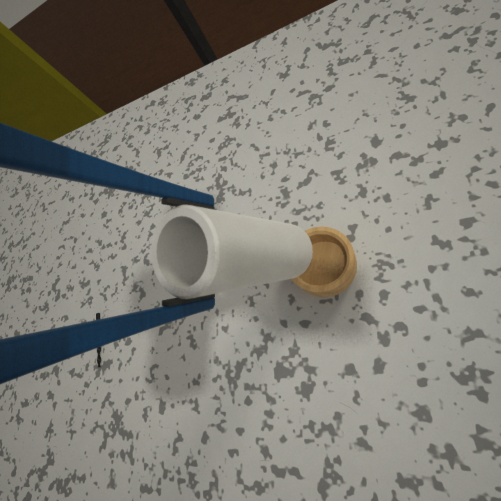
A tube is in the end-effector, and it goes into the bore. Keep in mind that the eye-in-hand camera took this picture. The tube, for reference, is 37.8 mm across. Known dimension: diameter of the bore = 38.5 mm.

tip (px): (286, 251)
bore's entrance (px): (318, 258)
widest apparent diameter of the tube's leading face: 55 px
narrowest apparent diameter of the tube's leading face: 50 px
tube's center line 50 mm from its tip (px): (245, 251)
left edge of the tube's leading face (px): (262, 254)
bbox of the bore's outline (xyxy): [292, 233, 346, 284]
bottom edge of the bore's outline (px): (320, 284)
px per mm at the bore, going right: 1.4
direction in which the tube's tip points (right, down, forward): [0.54, 0.00, 0.84]
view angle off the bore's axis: 20°
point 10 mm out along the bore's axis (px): (315, 254)
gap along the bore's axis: 18.5 mm
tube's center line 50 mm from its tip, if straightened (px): (258, 222)
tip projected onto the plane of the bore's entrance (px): (293, 259)
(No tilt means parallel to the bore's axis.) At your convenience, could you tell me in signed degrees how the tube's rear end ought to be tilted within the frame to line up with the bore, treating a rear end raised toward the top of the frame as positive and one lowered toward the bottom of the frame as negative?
+17°
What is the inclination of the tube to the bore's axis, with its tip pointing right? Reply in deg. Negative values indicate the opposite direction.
10
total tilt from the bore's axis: 20°
